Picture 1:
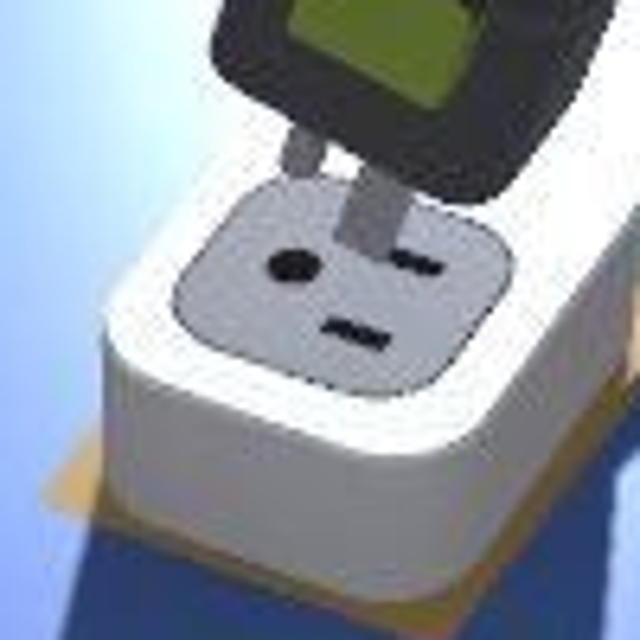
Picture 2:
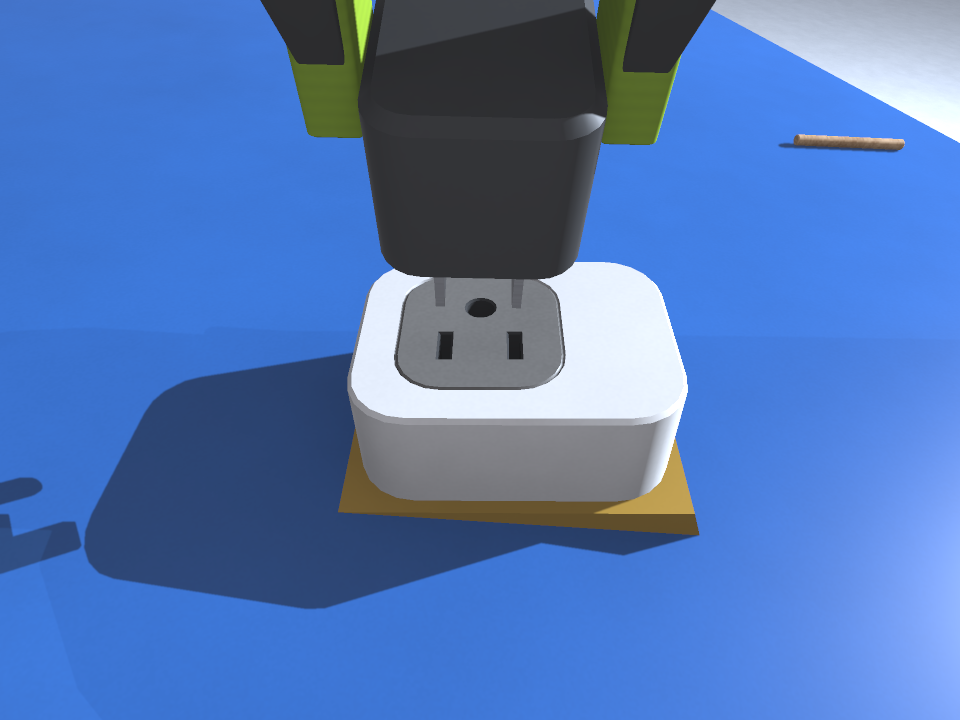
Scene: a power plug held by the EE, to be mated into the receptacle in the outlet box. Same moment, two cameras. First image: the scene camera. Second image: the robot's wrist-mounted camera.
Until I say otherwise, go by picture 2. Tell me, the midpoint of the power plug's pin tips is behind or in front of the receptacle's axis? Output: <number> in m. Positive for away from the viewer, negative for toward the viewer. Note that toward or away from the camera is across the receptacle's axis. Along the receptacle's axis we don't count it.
0.000
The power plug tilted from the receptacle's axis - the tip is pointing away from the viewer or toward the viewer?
Away
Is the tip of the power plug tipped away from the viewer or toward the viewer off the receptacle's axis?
Away
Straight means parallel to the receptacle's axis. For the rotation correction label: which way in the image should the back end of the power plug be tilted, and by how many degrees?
Left, 2°
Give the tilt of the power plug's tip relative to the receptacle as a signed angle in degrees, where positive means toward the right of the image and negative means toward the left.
-2°
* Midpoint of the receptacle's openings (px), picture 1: (341, 283)
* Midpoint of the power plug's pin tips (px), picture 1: (345, 192)
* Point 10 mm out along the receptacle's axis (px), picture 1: (344, 212)
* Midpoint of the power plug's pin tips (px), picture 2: (479, 270)
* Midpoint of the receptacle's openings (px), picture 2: (480, 327)
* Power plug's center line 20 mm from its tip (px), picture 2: (481, 183)
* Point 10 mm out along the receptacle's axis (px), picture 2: (479, 283)
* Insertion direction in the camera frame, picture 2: [0.01, 0.73, 0.68]
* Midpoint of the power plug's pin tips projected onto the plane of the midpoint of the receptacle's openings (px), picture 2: (480, 326)
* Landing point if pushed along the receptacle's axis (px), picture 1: (341, 283)
